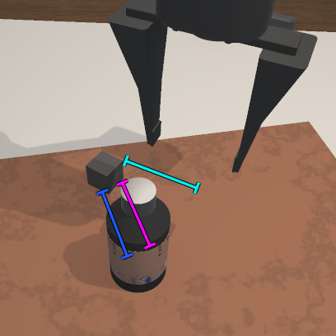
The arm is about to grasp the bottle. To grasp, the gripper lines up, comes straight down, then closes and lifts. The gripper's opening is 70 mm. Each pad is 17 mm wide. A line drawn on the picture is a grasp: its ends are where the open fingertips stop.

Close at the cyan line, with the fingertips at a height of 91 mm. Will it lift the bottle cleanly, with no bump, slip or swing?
No
